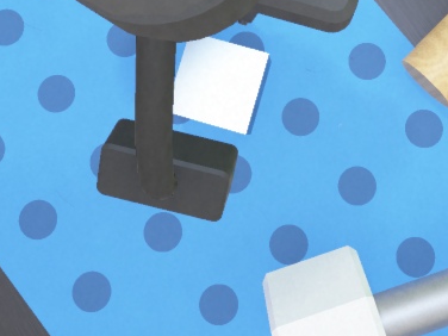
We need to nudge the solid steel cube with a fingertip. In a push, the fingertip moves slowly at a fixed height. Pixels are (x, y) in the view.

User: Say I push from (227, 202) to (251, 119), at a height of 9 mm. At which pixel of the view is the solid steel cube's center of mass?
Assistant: (221, 85)

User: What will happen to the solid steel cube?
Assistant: It slides, and turns counterclockwise by about 15° (seen from above).
